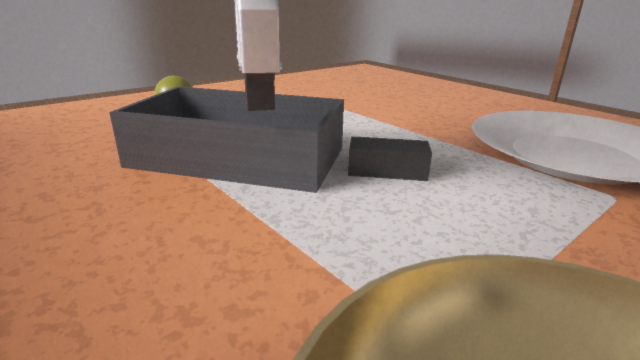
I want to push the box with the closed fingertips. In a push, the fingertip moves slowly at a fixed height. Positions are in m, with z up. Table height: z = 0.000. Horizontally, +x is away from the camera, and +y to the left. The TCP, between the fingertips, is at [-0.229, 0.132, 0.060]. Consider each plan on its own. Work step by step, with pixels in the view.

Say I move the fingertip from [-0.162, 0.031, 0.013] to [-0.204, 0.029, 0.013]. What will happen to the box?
Center of mass: [388, 158]
Path: [389, 140] to [400, 159]
Looking along the push, its line passes 0.008 m left of the center of mass.
Pushing on the left turns it clockwise.
Answer: It slides, and turns clockwise by about 45° (seen from above).

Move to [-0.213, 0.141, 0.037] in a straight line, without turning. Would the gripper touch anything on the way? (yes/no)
Path of the gripper's tip: [260, 105] to [251, 130]
Height above the table: 0.060 m to 0.037 m
After 0.019 m, a finger hits the tray at [242, 123].
Answer: yes

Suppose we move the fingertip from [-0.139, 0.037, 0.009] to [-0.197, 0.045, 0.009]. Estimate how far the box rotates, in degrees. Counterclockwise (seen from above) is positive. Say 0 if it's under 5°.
Center of mass: [388, 158]
Path: [378, 135] to [378, 159]
Looking along the push, its line passes 0.008 m right of the center of mass.
Pushing on the right turns it counterclockwise.
Answer: 20
